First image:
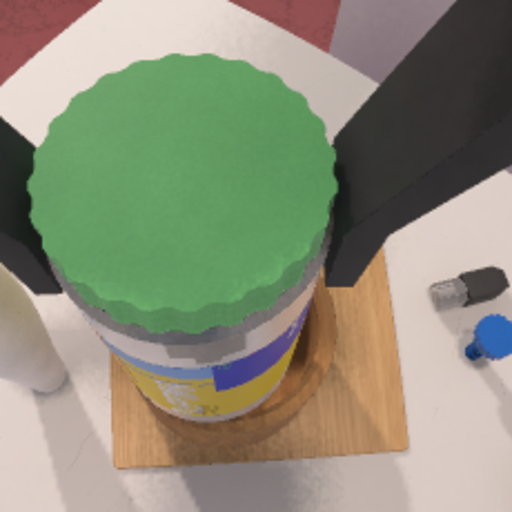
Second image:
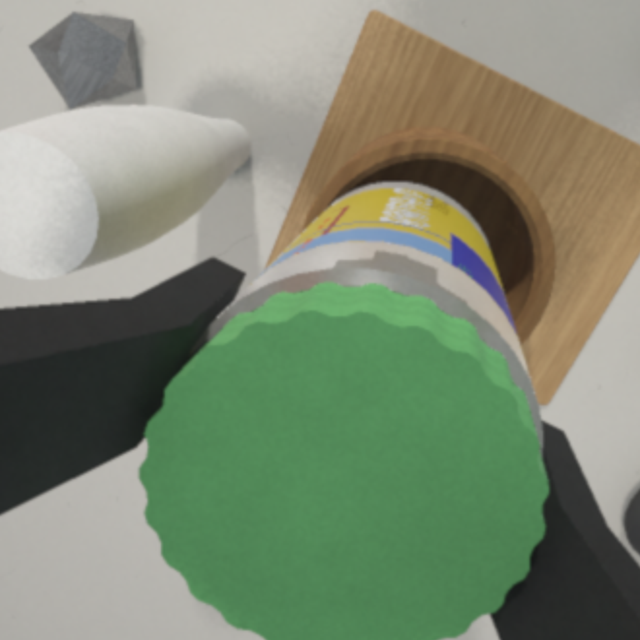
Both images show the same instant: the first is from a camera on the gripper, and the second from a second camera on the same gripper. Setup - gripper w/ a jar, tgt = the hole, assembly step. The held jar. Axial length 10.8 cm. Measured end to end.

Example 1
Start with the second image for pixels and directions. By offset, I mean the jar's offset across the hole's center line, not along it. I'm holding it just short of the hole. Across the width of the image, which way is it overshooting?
To the left.
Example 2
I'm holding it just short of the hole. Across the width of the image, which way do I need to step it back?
To the right.
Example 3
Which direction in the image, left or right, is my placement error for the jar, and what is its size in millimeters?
Left, 8.8 mm
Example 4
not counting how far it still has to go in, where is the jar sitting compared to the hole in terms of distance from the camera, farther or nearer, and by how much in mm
farther, 2.7 mm
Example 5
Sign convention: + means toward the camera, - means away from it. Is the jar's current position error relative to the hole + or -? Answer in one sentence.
The error is -.
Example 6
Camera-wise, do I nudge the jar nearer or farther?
nearer
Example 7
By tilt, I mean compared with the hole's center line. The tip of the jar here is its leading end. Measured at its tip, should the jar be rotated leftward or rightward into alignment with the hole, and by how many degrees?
Leftward, 2°
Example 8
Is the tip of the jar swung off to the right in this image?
Yes.
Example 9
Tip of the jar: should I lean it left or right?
Left.
